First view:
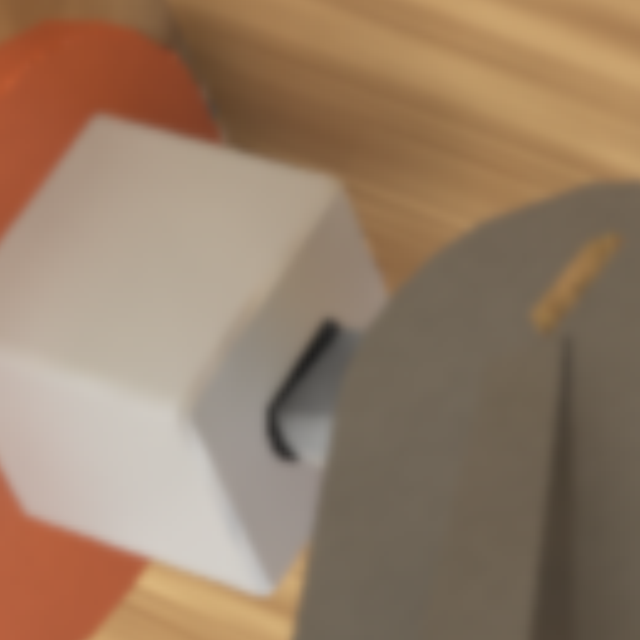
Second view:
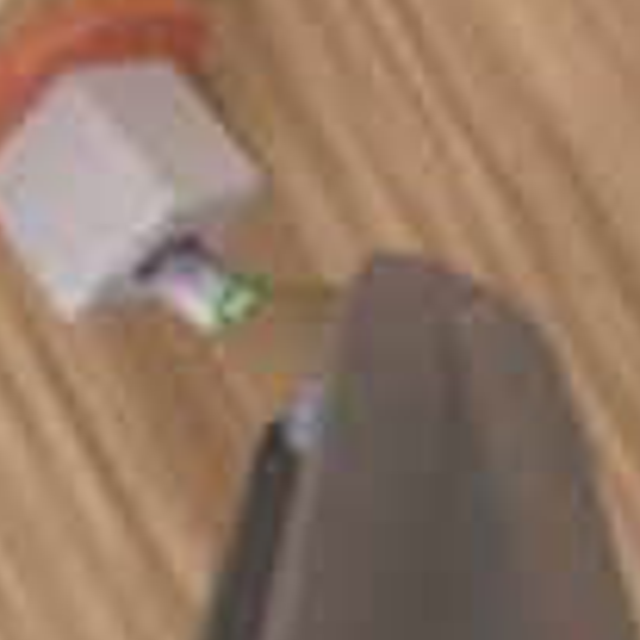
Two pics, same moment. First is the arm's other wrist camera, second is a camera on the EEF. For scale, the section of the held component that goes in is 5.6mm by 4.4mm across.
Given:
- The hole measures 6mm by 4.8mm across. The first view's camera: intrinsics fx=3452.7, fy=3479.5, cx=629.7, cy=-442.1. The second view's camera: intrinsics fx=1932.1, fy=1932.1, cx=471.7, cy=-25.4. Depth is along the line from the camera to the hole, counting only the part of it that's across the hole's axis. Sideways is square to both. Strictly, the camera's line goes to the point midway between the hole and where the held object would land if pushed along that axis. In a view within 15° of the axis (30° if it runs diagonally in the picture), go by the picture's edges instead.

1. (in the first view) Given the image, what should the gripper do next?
Tilt the held component's rear end 5° down in the image and 28° farther from the camera, pivoting on its leading end. Then guide it straight in.
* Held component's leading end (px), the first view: [330, 396]
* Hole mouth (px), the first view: [308, 389]
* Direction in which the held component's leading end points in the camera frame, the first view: [-0.59, 0.13, 0.80]
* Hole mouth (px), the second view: [171, 252]
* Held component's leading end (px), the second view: [180, 265]
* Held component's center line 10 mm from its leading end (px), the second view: [281, 324]
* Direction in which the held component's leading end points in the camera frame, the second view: [-0.78, -0.34, 0.52]
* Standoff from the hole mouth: 1 mm
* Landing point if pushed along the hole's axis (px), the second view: [171, 252]
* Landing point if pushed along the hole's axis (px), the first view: [308, 389]
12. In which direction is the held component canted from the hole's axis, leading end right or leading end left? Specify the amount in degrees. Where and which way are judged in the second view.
Left, 18°
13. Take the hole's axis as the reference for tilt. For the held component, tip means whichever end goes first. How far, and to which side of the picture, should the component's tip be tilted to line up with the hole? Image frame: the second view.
18° to the right
